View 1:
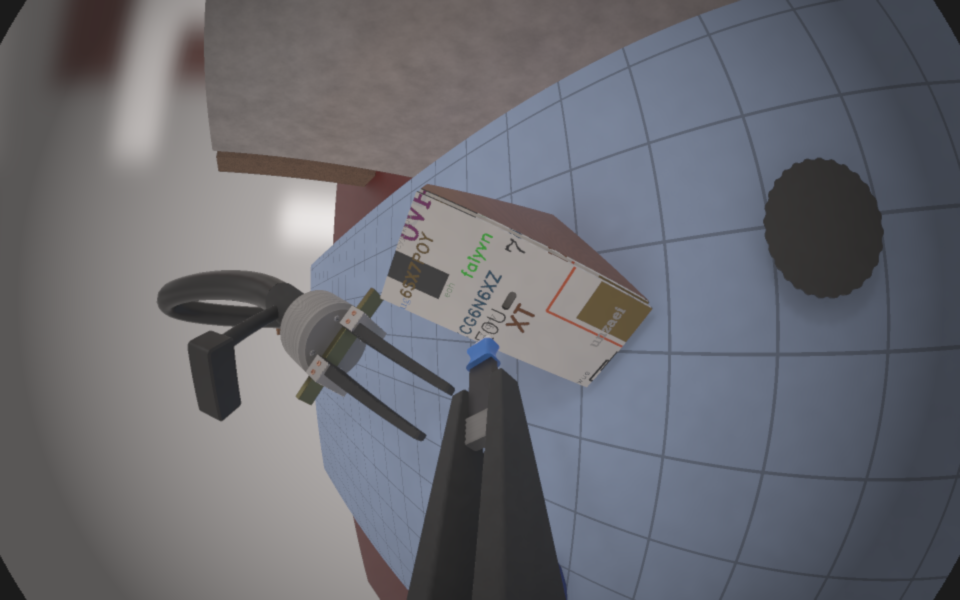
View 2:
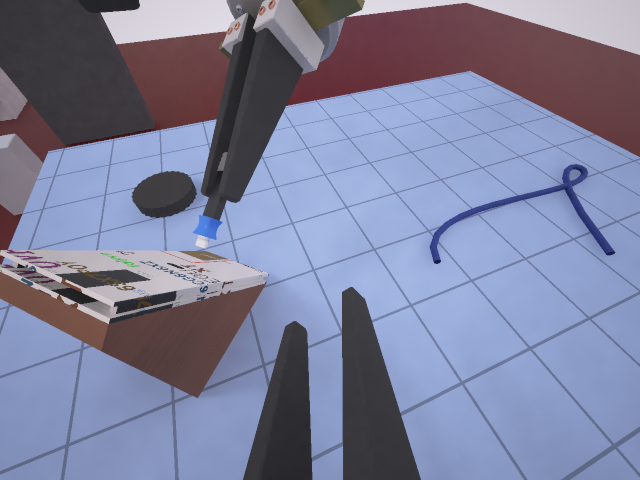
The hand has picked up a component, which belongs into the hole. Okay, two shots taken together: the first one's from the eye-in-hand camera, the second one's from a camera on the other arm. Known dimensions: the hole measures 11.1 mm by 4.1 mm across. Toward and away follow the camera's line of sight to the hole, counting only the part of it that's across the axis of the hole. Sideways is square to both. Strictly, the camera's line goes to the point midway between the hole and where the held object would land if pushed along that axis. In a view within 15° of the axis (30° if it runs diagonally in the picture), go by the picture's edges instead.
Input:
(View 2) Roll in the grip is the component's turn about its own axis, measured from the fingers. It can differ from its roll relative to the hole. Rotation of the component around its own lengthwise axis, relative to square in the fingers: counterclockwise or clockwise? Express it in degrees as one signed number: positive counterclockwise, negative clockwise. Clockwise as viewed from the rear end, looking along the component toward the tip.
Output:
0

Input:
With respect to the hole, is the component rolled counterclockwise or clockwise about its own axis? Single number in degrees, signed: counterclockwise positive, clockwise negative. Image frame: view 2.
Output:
-26

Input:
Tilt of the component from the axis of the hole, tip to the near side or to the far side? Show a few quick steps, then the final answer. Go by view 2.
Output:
If it were straight, the component would be seen about 81° from end-on
It's seen about 88° from end-on
Its rear end leans 88 - 81 = 7° to the far side, so its tip points to the near side
Answer: near side

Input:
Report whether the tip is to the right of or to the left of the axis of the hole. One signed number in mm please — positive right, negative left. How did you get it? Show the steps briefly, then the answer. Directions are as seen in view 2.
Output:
Tip at (200, 246), hole at (175, 265)
Gap along the axis ≈ 16.3 mm
Pushed straight in, it lands at (192, 275)
Its miss has a component of 18.9 px right
Scale that way ≈ 1.95 px/mm
Offset = 18.9 / 1.95 = 9.7 mm
Answer: 9.7

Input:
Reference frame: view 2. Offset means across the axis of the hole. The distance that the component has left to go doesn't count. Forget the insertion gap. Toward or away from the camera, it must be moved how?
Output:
Away from the camera

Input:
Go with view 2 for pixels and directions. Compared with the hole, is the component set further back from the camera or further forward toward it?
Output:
Further forward

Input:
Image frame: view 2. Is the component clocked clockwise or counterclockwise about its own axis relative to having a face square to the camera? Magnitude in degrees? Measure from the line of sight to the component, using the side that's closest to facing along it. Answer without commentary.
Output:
counterclockwise, 28°

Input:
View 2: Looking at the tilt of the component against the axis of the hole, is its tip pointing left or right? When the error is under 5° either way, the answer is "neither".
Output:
neither
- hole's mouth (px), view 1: (509, 301)
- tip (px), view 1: (482, 341)
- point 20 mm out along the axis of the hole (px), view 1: (506, 324)
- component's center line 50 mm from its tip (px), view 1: (483, 429)
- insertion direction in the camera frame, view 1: [0.13, -0.51, 0.85]
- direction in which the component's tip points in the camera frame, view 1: [0.00, -0.54, 0.84]
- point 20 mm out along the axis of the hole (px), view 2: (185, 232)
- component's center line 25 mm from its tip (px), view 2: (215, 204)
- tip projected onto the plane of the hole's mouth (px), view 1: (487, 321)

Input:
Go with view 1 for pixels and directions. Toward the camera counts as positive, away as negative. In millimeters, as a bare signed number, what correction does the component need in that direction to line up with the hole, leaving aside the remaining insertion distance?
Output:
13.8

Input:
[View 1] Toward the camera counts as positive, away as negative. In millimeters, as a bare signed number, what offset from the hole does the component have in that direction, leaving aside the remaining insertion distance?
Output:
-13.8
